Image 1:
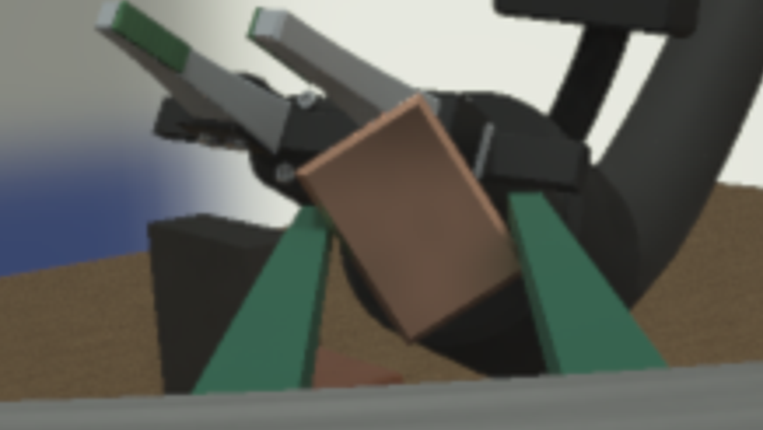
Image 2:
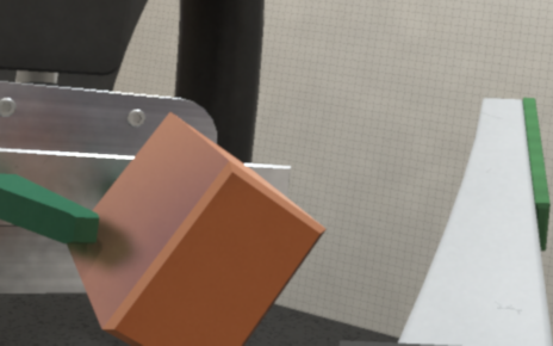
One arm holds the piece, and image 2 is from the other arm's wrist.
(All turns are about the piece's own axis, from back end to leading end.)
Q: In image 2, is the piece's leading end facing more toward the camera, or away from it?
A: toward
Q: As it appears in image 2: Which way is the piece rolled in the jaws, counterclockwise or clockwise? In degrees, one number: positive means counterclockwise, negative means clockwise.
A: -29.4
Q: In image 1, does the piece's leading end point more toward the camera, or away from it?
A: away
